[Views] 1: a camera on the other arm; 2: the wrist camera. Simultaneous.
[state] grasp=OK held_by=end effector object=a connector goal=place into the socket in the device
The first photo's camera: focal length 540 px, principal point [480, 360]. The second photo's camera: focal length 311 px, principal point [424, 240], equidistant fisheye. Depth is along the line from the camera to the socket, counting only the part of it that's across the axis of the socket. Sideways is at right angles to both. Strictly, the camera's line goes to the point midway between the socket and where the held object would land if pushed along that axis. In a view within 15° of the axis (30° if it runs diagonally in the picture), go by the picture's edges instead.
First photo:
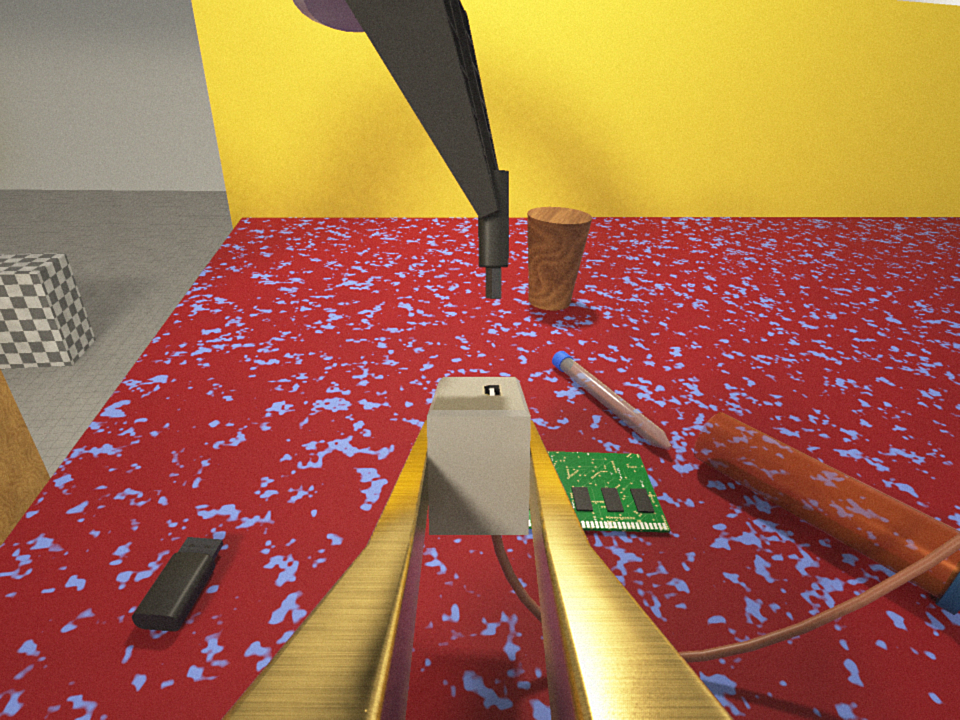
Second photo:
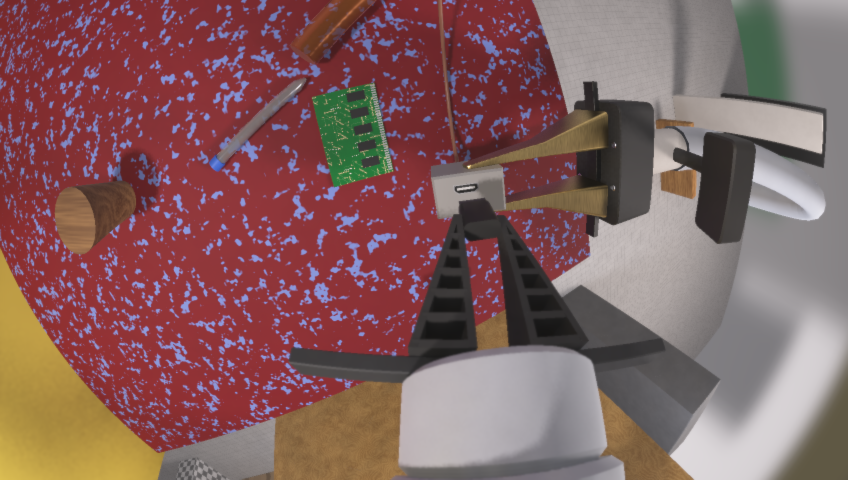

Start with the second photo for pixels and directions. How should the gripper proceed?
It's lined up and straight, so push it straight in.

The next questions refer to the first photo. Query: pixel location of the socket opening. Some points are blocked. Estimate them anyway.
[492, 389]

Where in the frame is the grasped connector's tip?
[493, 297]

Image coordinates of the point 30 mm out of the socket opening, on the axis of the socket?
[492, 292]

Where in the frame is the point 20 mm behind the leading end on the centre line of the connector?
[493, 229]

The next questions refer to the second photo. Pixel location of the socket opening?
[466, 188]

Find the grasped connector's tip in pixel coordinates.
[472, 203]

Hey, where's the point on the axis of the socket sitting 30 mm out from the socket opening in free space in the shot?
[472, 204]

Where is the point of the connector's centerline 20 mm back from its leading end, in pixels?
[477, 217]

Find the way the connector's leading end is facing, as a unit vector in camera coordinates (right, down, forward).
[0.01, -0.43, 0.90]

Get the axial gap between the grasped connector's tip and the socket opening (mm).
28.7

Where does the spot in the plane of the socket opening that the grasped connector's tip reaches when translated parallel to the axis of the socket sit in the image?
[466, 188]

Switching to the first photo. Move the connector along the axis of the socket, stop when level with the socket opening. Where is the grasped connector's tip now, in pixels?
[492, 389]
